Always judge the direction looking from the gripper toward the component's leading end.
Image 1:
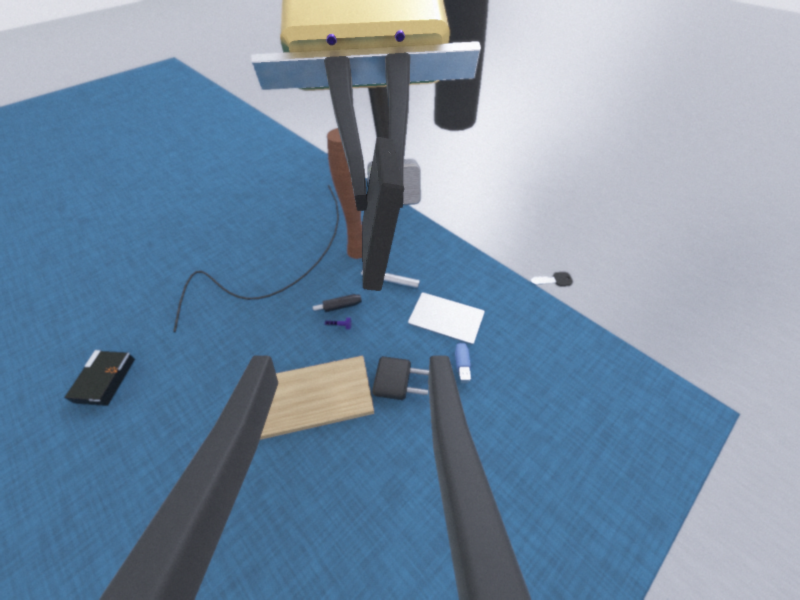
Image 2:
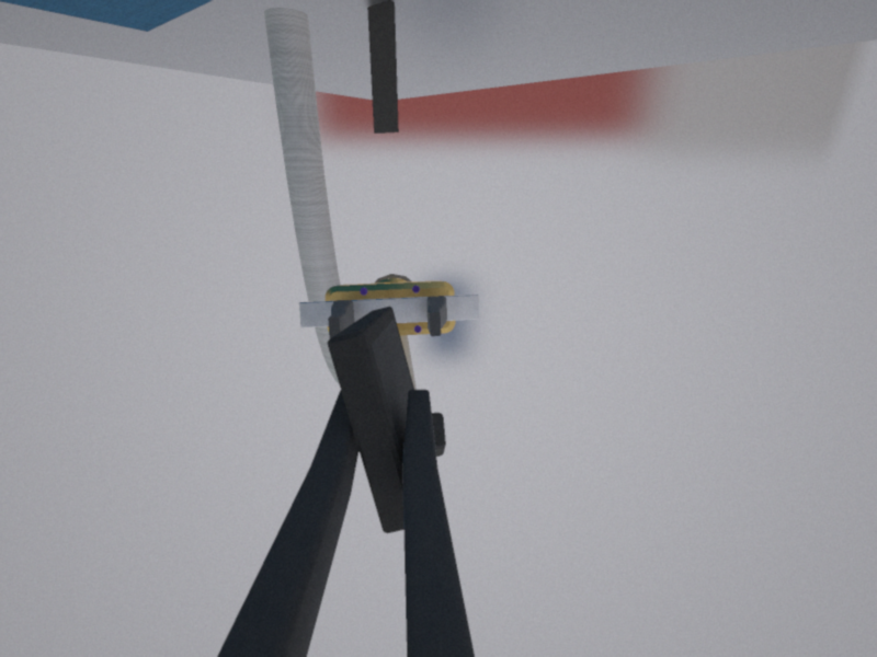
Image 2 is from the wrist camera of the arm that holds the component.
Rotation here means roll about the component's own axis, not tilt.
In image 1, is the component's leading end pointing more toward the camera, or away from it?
toward
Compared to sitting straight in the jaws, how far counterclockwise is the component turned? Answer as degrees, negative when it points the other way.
14.2
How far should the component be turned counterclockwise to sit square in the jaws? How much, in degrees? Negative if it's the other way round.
-14.2
